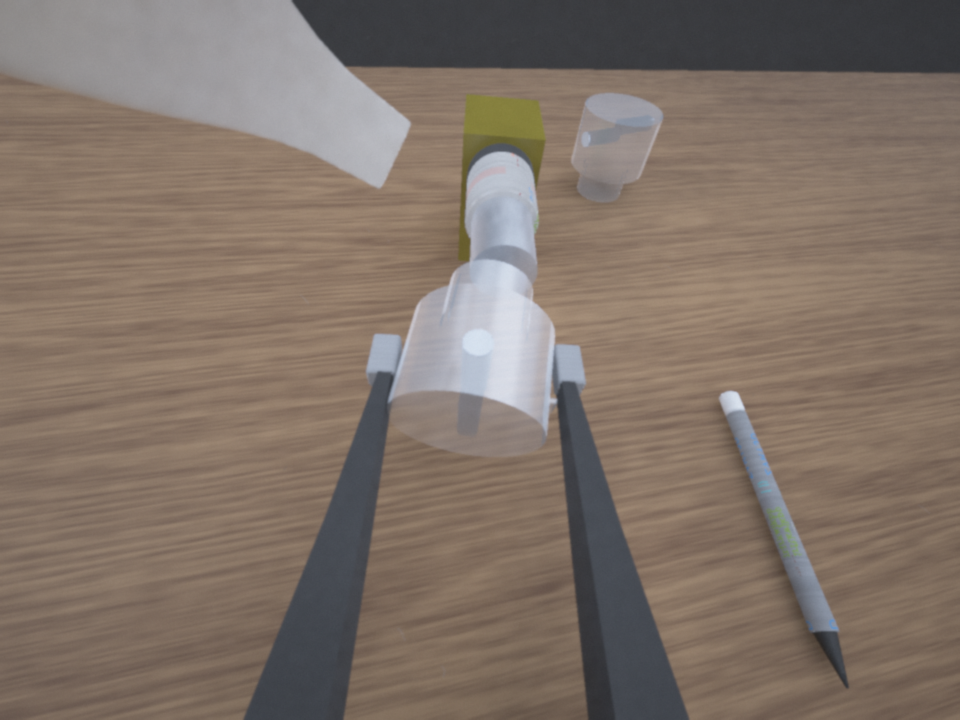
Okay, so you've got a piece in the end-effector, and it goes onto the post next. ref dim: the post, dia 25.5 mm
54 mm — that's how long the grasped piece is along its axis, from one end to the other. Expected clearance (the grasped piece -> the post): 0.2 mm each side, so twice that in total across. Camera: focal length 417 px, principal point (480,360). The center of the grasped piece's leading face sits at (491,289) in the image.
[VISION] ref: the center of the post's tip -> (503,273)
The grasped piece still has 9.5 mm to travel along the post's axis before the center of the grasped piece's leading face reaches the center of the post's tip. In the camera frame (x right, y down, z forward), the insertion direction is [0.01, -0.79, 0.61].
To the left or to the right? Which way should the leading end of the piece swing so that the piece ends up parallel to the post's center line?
Left
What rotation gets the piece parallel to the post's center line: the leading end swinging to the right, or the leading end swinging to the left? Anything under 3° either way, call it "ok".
Left
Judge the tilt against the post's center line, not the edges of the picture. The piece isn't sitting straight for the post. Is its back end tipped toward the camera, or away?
Away
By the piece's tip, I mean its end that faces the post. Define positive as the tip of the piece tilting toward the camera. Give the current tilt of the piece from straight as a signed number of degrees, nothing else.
6
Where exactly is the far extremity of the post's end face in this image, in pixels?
(503,297)
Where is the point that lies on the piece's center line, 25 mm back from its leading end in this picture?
(480,346)
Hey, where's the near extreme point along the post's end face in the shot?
(503,245)
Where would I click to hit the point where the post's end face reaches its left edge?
(469,274)
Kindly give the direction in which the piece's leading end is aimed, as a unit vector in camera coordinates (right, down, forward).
[0.16, -0.85, 0.51]
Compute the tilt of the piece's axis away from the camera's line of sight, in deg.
50
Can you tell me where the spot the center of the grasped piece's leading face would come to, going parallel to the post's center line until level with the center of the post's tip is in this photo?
(491,271)
